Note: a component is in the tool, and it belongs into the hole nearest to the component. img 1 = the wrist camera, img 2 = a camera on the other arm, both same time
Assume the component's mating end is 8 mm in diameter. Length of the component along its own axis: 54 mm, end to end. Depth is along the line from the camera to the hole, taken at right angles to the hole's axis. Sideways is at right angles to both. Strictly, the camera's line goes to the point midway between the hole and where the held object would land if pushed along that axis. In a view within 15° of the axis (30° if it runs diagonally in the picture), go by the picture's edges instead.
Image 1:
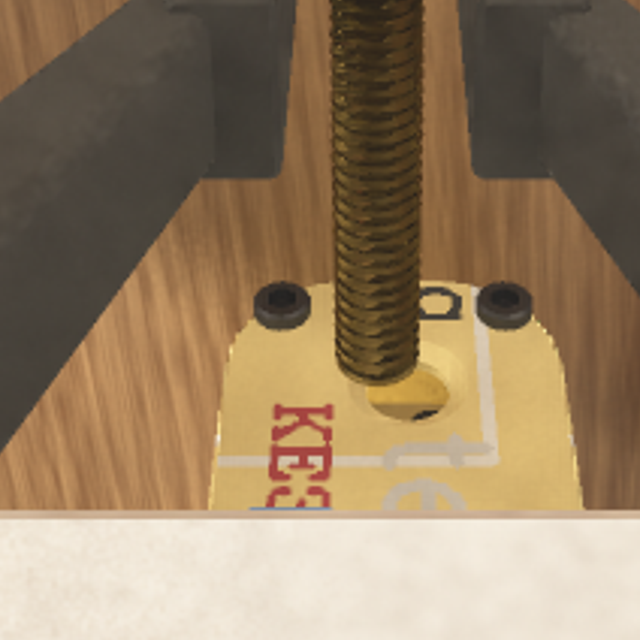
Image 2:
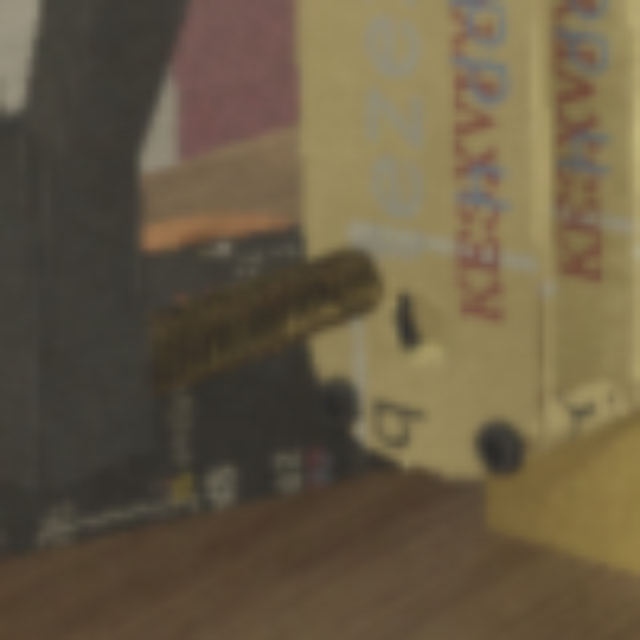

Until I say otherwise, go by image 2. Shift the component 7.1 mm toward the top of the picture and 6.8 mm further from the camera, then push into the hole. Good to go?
No. That move goes the wrong way. Shift the component 7.1 mm toward the bottom of the picture and 6.8 mm further from the camera. Then slide it straight in.
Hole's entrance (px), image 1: [408, 381]
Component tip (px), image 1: [377, 359]
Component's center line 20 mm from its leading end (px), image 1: [377, 184]
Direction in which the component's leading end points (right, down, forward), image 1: [0.00, 0.89, 0.46]
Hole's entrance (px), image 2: [409, 330]
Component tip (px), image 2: [358, 279]
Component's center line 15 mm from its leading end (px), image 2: [261, 315]
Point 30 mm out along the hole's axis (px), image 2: [219, 405]
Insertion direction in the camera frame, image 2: [0.66, -0.12, 0.74]
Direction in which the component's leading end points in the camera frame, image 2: [0.66, -0.12, 0.74]
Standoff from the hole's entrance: 11.5 mm
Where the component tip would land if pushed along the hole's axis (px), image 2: [428, 254]
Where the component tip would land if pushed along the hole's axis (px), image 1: [377, 450]
